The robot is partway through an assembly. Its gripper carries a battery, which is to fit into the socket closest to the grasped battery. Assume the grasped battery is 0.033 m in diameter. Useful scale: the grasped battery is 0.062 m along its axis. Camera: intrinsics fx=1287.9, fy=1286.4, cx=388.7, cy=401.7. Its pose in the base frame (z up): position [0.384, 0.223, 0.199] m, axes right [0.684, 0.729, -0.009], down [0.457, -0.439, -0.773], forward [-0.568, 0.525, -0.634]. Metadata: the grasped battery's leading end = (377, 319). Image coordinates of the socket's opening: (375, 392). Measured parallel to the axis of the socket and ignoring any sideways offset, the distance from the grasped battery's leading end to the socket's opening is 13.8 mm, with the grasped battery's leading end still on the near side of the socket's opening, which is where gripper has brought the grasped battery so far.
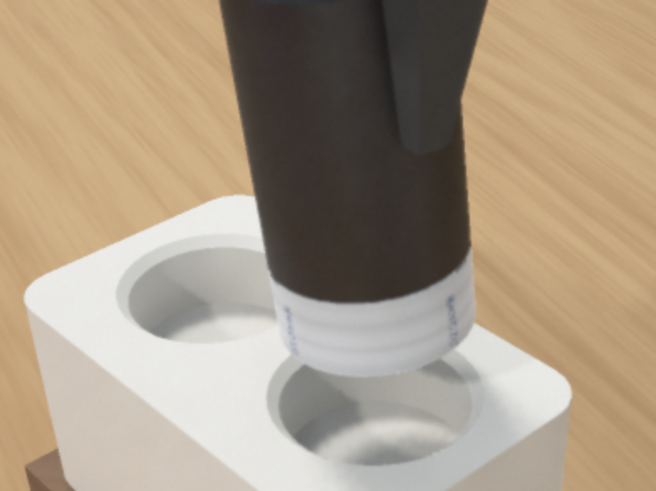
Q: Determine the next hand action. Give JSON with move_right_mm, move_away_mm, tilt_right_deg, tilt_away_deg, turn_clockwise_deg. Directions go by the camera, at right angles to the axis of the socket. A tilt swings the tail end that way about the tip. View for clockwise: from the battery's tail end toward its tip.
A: {"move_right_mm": -0.7, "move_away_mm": -2.4, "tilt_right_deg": 5, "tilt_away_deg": -1, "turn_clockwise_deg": 0}
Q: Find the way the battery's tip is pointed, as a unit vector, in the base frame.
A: [0.08, 0.05, -1.00]
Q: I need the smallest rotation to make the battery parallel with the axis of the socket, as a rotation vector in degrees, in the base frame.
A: [-3, 4, 0]
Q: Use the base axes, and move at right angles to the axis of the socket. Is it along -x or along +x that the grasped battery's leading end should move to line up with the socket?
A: +x
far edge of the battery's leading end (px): (376, 267)
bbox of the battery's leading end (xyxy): [280, 266, 475, 378]
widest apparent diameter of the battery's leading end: 197 px
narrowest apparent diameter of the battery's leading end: 110 px
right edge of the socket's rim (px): (472, 390)
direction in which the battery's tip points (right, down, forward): [0.10, 0.78, 0.61]
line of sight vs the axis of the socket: 51.1 degrees
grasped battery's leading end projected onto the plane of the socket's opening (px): (378, 383)
